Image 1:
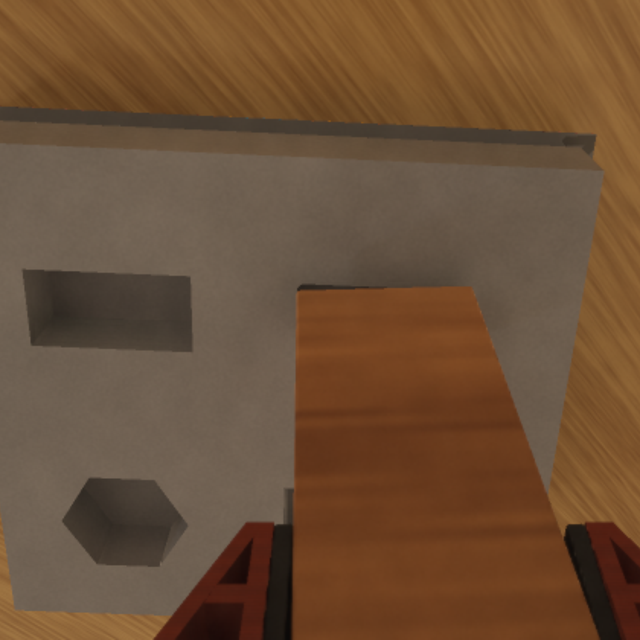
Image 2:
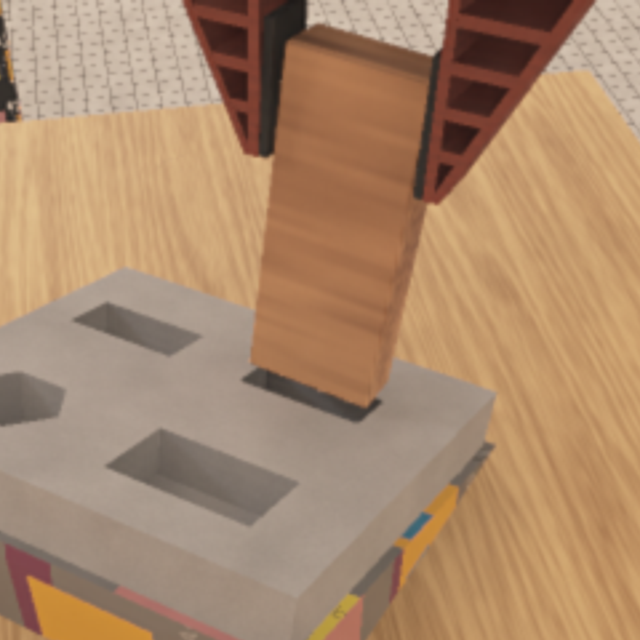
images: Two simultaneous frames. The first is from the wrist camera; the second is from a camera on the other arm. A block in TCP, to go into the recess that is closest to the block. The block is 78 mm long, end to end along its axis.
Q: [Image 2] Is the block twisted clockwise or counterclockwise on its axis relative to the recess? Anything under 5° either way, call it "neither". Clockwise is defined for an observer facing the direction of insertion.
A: neither
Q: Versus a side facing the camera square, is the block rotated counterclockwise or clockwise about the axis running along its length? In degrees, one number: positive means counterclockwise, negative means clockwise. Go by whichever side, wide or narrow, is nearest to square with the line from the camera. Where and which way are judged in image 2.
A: -20
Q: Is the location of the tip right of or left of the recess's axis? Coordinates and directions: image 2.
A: right
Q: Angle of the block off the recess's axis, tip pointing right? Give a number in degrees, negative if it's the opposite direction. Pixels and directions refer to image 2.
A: -1
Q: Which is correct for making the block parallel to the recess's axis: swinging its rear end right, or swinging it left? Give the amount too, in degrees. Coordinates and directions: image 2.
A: left, 1°
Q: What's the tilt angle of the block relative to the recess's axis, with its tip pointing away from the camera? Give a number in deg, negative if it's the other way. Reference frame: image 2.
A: 7
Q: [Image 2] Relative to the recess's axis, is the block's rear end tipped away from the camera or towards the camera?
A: towards
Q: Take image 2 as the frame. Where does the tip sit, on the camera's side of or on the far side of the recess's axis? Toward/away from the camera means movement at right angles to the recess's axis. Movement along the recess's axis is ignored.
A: far side
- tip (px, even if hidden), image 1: x=383, y=318
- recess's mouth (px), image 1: x=382, y=323
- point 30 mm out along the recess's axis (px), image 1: x=390, y=411
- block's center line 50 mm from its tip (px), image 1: x=417, y=526
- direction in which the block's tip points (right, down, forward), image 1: [-0.05, -0.46, 0.88]
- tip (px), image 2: x=318, y=374
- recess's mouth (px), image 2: x=311, y=390
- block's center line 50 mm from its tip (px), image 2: x=350, y=183
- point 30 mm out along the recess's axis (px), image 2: x=328, y=277
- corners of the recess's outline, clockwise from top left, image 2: x=238, y=380, x=268, y=360, x=384, y=401, x=358, y=424
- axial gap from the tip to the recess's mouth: 4 mm
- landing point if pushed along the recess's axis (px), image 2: x=316, y=386
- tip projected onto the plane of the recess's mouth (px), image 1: x=383, y=309
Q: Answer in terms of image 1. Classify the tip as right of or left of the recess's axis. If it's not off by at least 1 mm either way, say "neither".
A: neither
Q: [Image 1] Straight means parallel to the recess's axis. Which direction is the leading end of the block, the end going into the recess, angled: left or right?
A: left
